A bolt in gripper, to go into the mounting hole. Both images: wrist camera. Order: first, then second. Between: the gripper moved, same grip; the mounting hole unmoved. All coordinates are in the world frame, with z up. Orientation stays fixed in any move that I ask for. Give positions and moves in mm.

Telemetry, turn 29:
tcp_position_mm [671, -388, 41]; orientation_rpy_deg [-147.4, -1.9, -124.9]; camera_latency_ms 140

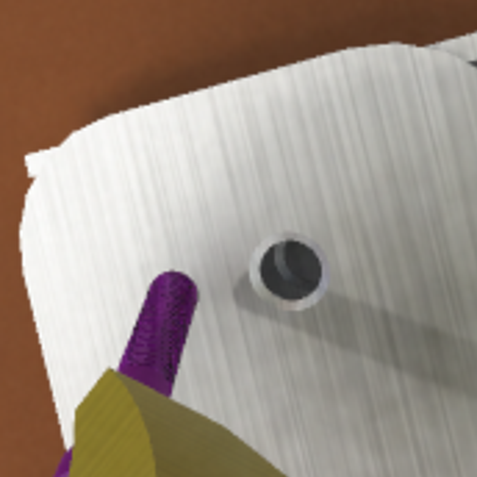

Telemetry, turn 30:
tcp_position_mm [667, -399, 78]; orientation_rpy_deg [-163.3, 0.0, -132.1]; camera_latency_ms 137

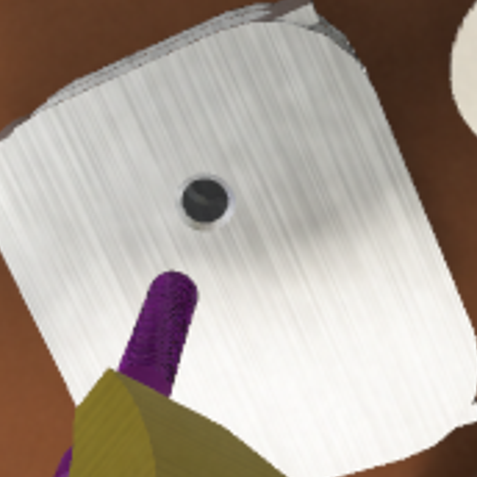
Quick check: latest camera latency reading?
137 ms

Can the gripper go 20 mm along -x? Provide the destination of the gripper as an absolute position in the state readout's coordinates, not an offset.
[647, -399, 78]
